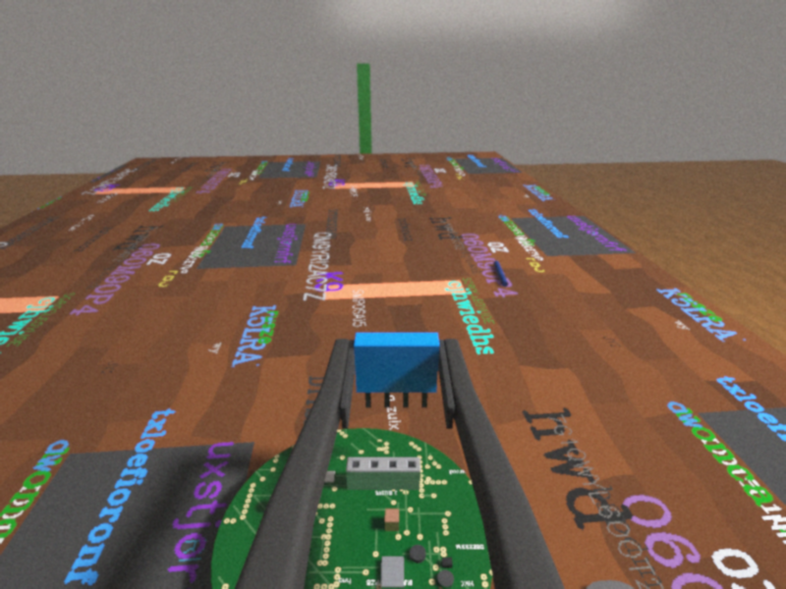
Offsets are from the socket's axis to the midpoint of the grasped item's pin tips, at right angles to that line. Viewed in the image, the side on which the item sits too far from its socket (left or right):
Right

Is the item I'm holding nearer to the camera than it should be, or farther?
It's farther than it should be.

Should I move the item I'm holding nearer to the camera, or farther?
I should move it nearer.

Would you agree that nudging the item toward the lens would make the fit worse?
No
